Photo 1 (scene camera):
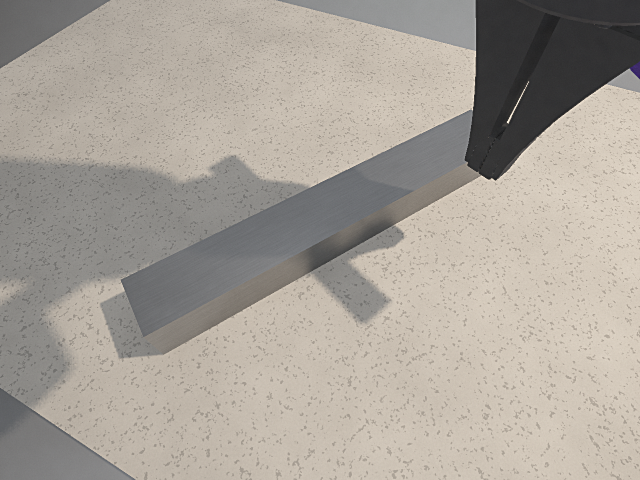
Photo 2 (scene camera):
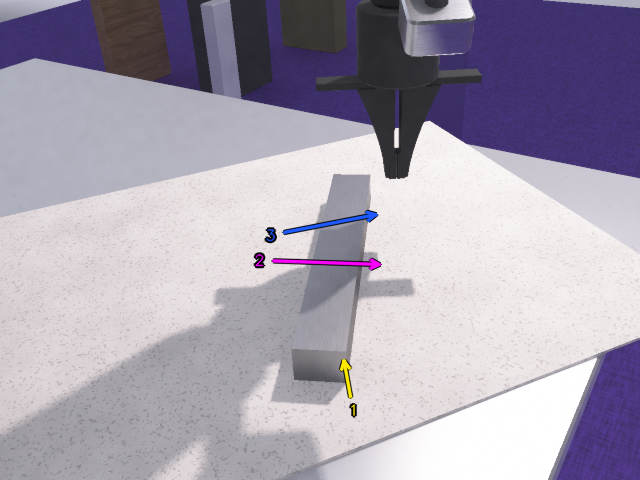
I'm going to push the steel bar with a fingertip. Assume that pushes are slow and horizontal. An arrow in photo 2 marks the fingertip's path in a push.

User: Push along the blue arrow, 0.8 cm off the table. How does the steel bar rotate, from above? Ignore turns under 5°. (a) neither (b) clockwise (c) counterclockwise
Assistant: b
